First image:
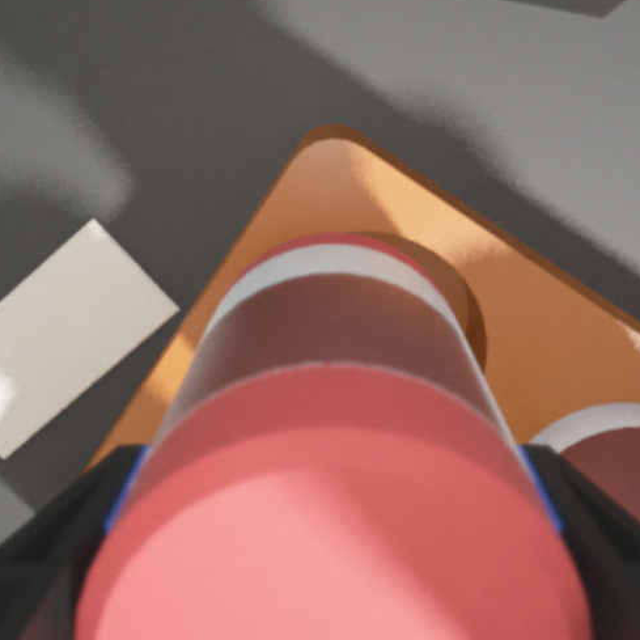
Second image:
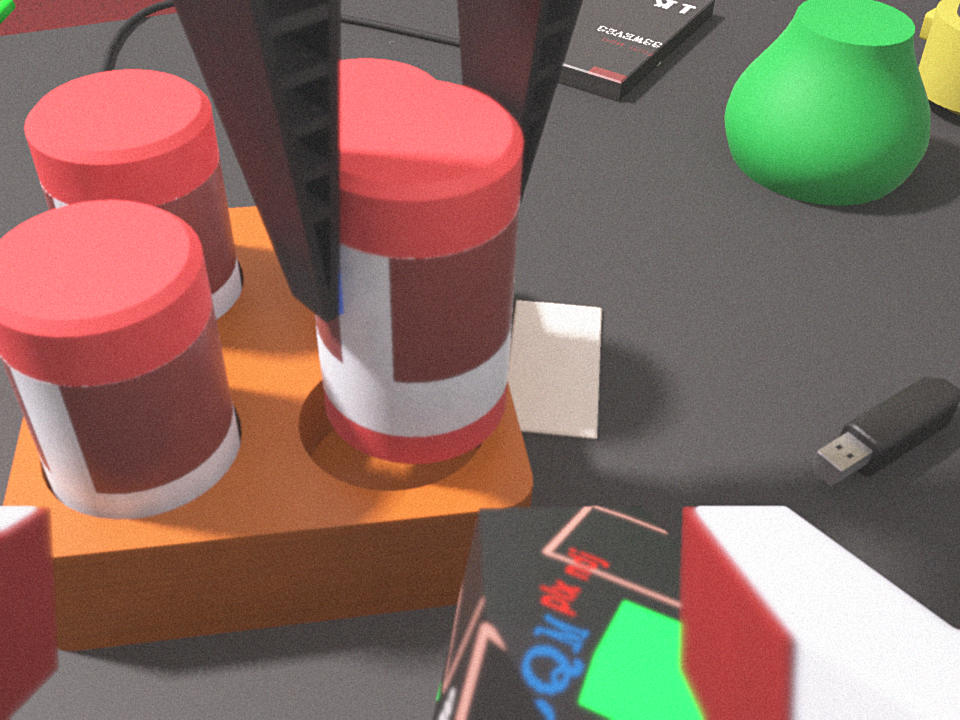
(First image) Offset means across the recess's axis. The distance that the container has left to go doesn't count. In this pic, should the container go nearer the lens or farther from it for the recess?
Farther
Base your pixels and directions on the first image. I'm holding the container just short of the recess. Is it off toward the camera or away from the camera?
It's off toward the camera.
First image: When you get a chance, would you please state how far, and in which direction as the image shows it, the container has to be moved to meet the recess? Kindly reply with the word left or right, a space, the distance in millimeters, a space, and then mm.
right 4.9 mm
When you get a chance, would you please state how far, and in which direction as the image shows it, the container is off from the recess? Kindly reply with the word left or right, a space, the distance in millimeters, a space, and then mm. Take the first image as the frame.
left 4.9 mm
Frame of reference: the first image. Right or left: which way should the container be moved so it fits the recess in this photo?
right
